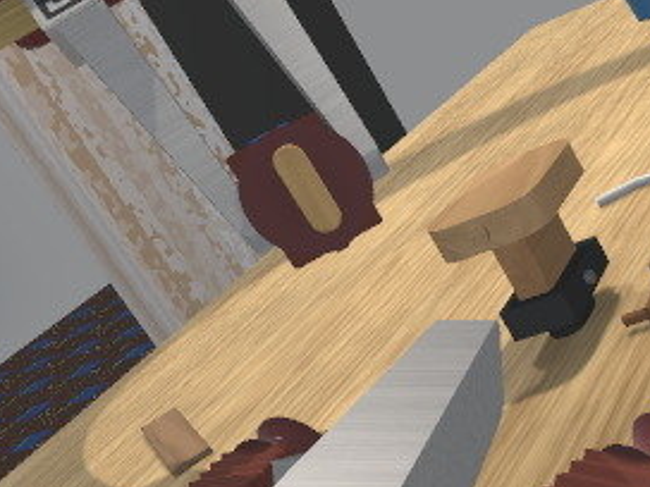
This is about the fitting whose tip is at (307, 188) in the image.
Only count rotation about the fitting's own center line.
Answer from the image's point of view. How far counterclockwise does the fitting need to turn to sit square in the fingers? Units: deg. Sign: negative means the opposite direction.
4

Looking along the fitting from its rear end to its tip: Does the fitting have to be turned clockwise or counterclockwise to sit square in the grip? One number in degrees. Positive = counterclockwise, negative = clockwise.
-4

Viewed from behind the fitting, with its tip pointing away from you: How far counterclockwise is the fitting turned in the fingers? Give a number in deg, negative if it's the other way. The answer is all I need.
4

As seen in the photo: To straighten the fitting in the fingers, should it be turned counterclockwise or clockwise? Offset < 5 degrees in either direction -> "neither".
neither
